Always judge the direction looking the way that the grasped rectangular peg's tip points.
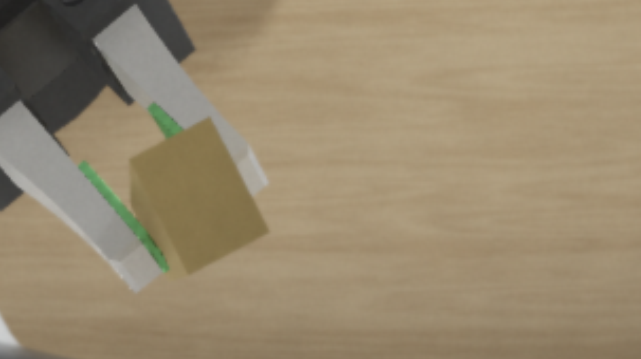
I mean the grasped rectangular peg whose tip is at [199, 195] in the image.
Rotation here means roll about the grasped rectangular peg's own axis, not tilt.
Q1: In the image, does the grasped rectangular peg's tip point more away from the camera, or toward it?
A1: Toward
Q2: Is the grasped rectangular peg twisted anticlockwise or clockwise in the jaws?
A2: Anticlockwise
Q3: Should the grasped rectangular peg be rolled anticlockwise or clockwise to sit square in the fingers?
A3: Clockwise
